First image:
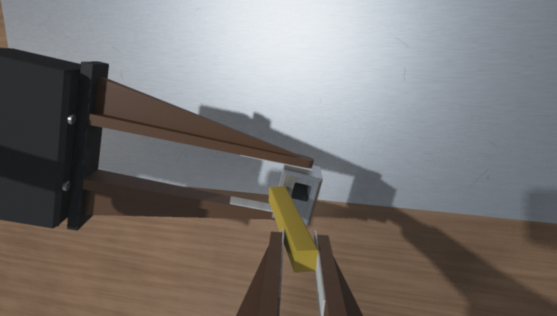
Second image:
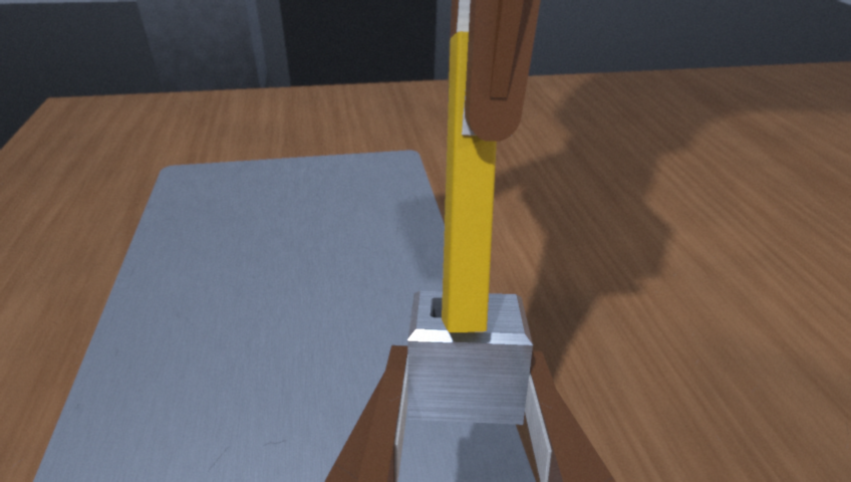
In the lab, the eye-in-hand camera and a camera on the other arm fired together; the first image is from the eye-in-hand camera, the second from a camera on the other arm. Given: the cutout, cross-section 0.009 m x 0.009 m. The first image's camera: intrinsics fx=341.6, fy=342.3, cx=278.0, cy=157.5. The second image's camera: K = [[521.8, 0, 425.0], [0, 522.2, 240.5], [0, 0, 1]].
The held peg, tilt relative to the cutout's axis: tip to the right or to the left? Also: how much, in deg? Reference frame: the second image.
Right, 1°

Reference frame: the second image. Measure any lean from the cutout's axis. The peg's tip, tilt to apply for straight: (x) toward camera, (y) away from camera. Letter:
y

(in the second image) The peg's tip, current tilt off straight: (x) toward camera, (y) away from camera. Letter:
x

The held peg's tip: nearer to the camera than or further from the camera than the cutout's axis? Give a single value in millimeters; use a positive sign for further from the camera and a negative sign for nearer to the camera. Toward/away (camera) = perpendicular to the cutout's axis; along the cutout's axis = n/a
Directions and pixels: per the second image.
-12

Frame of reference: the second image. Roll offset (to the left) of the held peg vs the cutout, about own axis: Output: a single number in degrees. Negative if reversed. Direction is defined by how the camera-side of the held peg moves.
-11

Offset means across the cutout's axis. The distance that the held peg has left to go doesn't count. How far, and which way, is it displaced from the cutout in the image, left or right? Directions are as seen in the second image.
3 mm right

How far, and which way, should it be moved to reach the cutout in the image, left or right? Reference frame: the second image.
3 mm left
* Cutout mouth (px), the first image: (301, 192)
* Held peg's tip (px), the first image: (277, 194)
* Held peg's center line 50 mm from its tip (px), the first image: (300, 247)
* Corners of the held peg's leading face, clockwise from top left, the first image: (269, 186), (286, 186), (285, 201), (268, 202)
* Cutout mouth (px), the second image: (449, 307)
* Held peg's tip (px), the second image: (463, 324)
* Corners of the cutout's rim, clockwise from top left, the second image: (431, 297), (467, 298), (468, 318), (429, 317)
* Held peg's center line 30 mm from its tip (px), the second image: (469, 186)
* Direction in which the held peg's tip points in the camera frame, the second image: [-0.02, 0.98, 0.20]
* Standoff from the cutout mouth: 3 mm
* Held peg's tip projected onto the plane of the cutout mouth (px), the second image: (462, 337)
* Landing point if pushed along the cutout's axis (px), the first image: (277, 192)

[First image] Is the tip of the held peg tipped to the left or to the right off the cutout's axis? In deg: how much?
Left, 13°

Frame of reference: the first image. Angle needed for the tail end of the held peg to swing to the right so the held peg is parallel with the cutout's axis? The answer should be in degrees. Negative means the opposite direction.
-13
